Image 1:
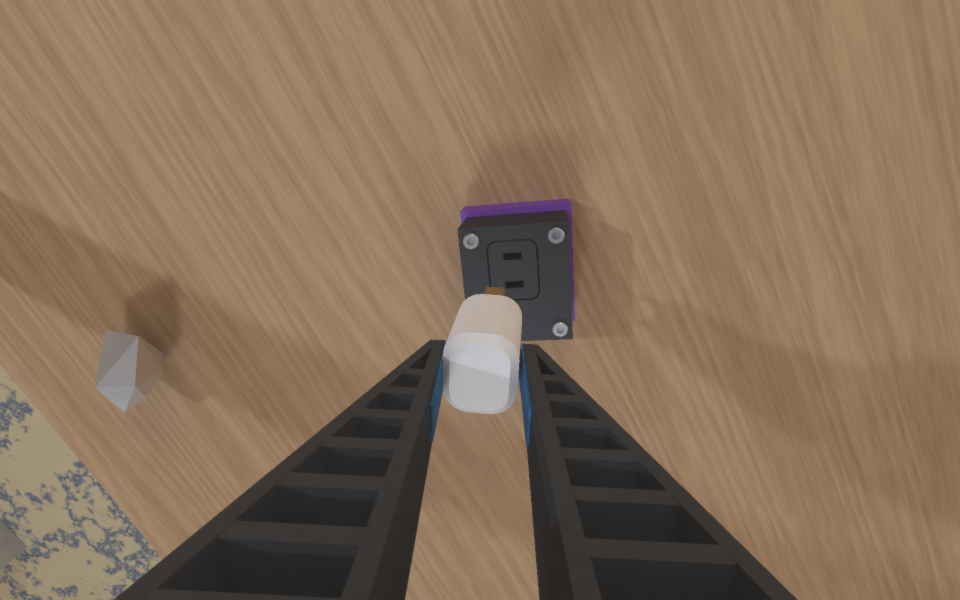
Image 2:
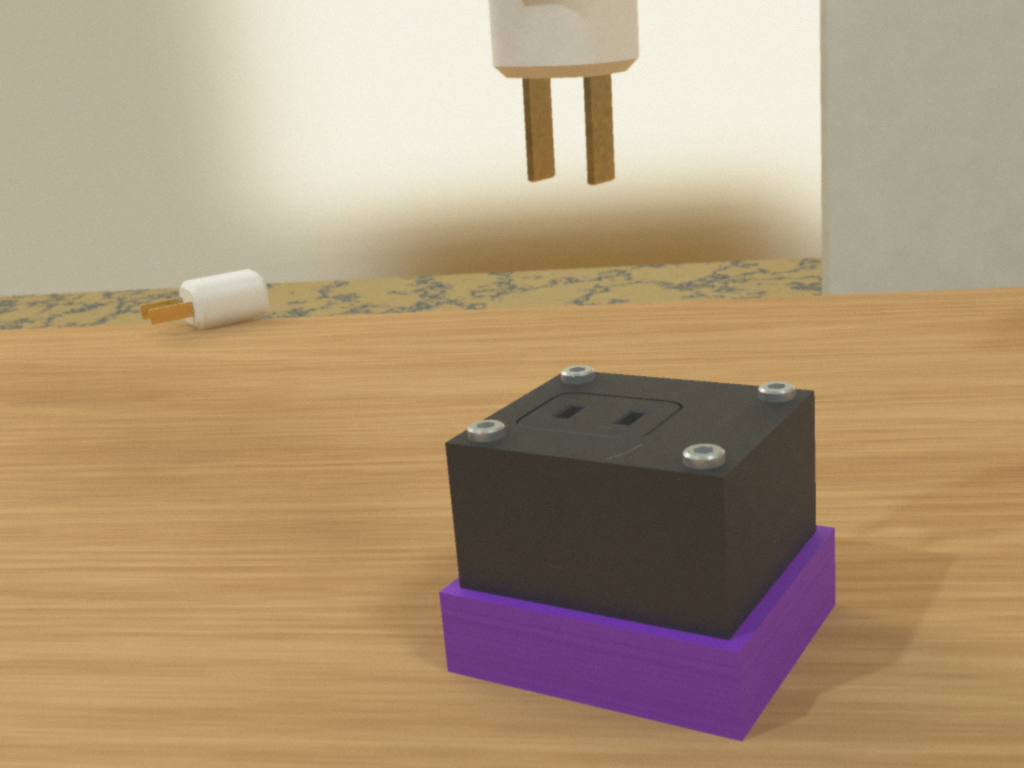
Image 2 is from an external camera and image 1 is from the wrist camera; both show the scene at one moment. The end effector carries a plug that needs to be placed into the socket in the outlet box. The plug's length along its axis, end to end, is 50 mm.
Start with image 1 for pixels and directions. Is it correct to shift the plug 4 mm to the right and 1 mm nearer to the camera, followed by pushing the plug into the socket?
Not yet. Roll the plug 7° anticlockwise, as seen from its back end. Then make that move, and push it straight in.
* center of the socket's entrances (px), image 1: (513, 270)
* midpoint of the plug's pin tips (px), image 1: (494, 306)
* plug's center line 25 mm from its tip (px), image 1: (488, 336)
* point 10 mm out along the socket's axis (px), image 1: (512, 277)
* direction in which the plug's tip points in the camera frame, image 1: [0.11, -0.35, 0.93]
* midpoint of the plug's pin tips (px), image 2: (571, 181)
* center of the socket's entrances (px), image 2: (599, 414)
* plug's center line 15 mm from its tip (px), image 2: (567, 93)
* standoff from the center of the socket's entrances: 44 mm
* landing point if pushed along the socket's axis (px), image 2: (587, 421)
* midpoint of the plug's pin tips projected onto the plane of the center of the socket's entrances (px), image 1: (503, 271)
